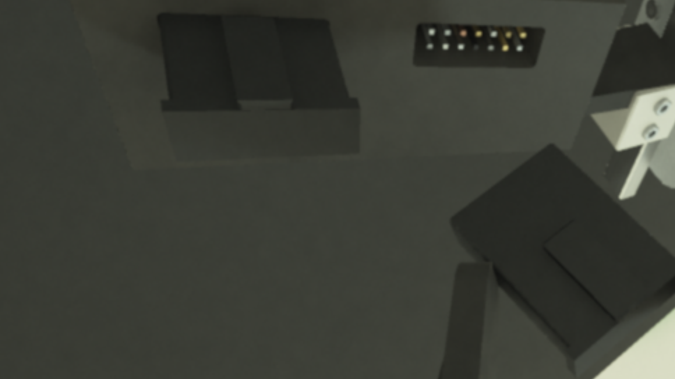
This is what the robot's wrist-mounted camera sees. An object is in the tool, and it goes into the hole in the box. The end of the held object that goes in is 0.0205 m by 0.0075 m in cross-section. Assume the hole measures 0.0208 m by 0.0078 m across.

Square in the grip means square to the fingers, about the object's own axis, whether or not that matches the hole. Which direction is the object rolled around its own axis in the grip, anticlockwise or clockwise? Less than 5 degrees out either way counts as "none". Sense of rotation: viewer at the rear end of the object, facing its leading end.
none
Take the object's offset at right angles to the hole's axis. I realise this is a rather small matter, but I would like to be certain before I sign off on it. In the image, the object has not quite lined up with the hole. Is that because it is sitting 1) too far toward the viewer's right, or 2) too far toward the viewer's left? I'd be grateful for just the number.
2
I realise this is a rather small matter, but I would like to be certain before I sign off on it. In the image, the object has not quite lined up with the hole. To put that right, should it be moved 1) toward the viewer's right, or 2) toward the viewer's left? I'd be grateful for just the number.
1
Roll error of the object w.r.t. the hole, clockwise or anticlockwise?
Anticlockwise
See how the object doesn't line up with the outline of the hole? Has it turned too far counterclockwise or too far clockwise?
counterclockwise
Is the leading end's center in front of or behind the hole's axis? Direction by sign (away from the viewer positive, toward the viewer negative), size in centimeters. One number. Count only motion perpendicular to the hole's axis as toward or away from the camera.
0.81
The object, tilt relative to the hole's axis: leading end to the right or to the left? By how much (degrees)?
Left, 21 degrees
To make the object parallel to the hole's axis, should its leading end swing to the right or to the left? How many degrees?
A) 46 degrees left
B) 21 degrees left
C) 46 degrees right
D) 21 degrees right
D
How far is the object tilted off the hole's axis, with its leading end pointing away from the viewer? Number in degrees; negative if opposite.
-6
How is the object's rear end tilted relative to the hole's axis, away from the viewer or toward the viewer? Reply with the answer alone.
Away
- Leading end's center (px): [504, 192]
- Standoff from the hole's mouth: 2.17 cm
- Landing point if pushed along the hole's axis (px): [466, 94]
